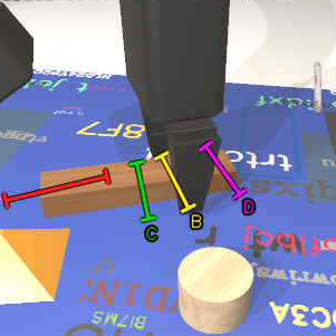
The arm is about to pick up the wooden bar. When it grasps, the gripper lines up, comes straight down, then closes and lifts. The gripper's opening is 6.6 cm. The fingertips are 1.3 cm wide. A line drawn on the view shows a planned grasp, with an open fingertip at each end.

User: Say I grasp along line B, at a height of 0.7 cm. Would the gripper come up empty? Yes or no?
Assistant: No
